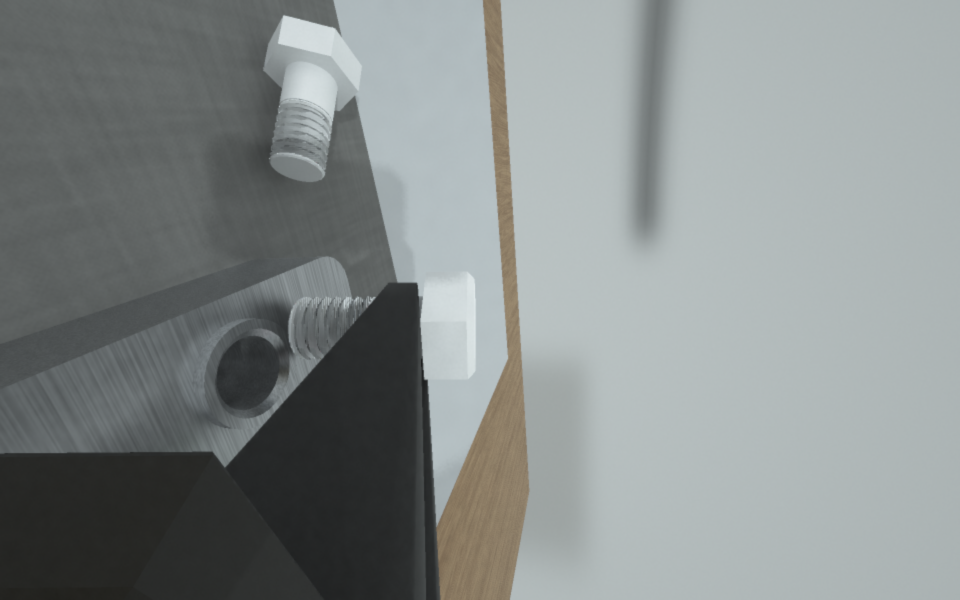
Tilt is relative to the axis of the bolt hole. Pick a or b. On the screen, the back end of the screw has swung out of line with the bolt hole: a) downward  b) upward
b
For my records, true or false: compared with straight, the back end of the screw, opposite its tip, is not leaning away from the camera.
False
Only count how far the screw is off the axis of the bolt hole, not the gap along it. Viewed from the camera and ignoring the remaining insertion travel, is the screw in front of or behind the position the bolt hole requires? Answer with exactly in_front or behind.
behind
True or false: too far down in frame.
False
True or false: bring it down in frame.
True
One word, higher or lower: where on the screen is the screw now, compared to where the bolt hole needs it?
higher
